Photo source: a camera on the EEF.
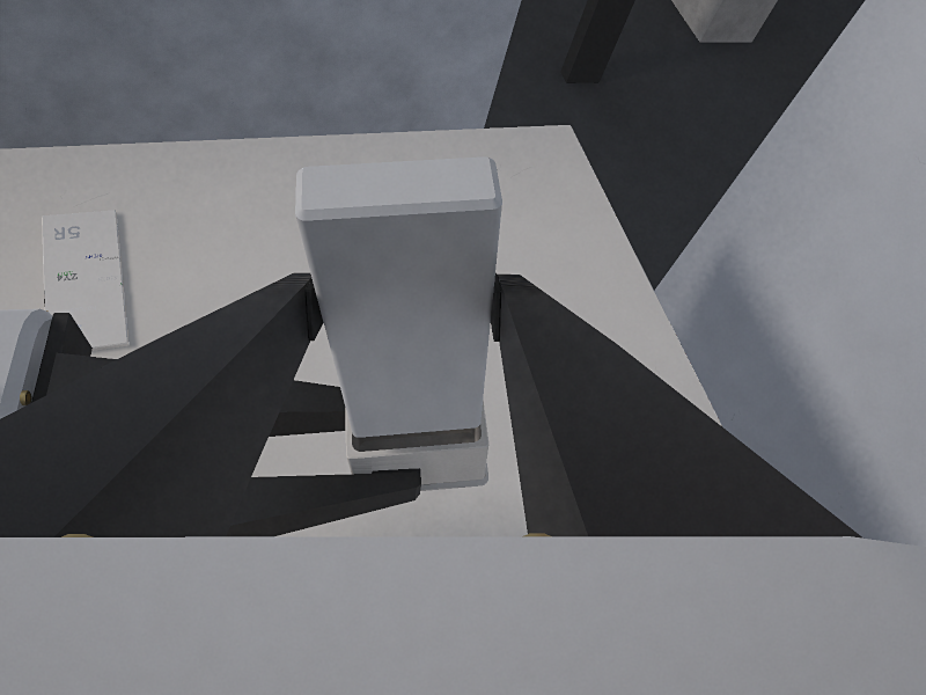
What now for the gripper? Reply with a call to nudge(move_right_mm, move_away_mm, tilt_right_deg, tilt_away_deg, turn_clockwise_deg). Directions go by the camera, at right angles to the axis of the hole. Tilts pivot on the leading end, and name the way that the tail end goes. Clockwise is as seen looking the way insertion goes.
nudge(-0.1, -0.1, 0, 0, 0)
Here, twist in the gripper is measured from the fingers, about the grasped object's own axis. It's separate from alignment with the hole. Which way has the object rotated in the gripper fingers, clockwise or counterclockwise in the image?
Counterclockwise
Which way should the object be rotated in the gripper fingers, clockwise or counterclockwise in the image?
Clockwise
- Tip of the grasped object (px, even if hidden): [415, 413]
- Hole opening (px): [416, 424]
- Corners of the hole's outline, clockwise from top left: [351, 407], [477, 397], [482, 441], [352, 452]
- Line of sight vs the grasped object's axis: 27°
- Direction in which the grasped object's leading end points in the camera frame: [-0.02, 0.53, 0.85]
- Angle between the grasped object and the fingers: 53°
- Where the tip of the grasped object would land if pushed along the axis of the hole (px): [416, 423]
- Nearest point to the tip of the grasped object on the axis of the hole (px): [415, 414]
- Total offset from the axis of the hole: 0 mm
